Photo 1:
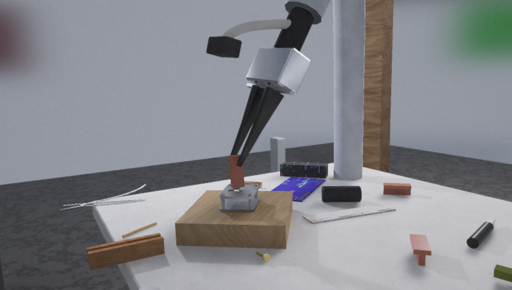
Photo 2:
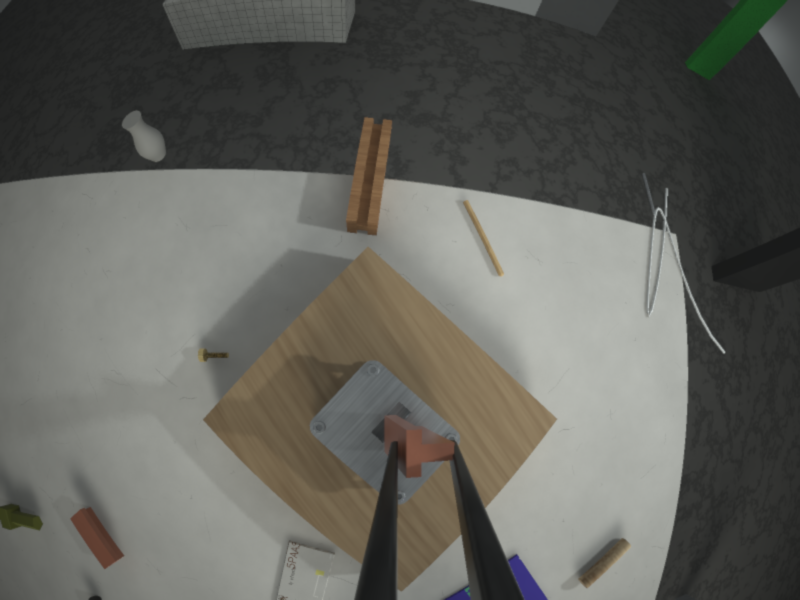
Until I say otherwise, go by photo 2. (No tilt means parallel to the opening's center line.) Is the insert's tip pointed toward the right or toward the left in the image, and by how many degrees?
Toward the left, 7.1°
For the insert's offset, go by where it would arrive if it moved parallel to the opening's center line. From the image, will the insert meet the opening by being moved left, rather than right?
Yes
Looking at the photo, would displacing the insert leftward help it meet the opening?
Yes
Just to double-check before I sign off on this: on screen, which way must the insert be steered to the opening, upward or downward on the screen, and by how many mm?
Upward, 0.9 mm
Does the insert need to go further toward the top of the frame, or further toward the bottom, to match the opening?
Further toward the top
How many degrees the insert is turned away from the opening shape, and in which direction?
42.1° counterclockwise
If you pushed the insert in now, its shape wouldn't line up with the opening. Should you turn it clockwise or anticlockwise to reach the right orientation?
Turn it clockwise.
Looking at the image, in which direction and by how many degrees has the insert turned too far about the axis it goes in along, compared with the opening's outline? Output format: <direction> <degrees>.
counterclockwise 42.1
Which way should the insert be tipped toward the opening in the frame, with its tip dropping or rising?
dropping
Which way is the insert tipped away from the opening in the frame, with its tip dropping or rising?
rising
